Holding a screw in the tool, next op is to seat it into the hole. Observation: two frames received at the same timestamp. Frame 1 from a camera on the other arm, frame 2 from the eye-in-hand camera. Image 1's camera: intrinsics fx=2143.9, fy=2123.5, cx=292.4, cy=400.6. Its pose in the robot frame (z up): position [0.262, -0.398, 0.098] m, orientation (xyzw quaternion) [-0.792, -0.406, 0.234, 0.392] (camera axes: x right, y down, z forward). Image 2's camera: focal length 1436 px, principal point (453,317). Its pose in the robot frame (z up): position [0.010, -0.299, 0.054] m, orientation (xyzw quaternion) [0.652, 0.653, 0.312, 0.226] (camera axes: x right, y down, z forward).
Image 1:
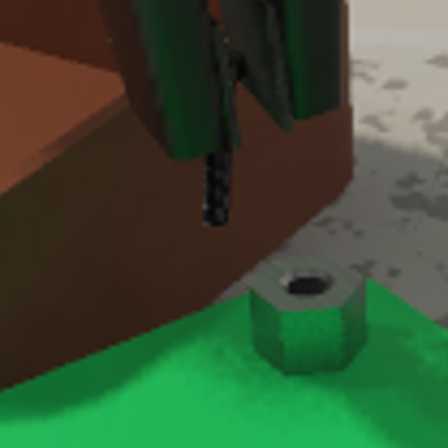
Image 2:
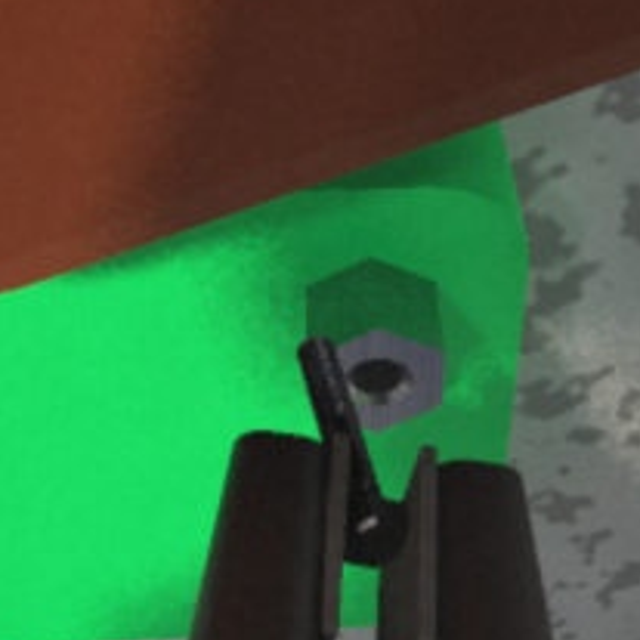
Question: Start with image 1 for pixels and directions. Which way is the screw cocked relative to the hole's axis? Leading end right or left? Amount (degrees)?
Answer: 7° left

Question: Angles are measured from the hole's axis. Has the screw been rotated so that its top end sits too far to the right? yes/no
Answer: yes

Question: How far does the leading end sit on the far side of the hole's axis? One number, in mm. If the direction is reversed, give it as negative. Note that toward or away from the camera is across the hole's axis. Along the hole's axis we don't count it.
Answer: 5.6

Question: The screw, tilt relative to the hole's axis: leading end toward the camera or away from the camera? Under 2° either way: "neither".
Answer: Toward

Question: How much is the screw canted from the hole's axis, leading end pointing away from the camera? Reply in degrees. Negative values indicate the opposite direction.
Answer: -7

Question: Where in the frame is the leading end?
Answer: (215,221)

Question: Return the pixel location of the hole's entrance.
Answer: (306,282)

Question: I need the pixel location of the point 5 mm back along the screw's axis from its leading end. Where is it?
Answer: (217,179)

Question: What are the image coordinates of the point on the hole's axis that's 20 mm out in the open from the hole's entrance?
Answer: (297,119)

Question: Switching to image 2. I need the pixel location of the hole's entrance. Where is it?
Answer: (377,382)

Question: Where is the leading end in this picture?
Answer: (315,349)

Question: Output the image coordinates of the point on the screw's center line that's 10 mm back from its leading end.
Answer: (344,445)

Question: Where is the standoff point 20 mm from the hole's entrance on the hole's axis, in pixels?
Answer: (397,585)

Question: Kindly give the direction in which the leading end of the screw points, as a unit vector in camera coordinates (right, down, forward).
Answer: [-0.27, -0.66, 0.70]

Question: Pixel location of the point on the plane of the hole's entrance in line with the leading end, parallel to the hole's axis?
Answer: (312,301)

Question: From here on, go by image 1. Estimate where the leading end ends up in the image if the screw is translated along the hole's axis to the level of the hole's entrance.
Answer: (219,261)

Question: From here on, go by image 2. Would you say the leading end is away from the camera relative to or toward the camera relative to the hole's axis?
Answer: Toward

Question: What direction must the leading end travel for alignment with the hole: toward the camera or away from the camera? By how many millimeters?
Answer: 9.9 mm away
